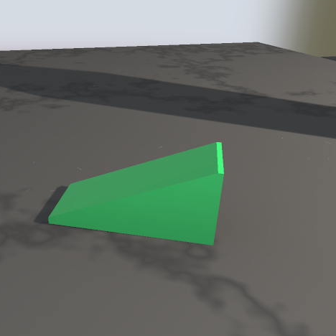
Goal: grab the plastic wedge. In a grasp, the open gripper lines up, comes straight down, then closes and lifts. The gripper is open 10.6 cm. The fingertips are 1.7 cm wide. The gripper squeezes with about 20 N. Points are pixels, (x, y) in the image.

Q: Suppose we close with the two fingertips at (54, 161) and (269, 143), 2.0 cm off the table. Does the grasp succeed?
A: No
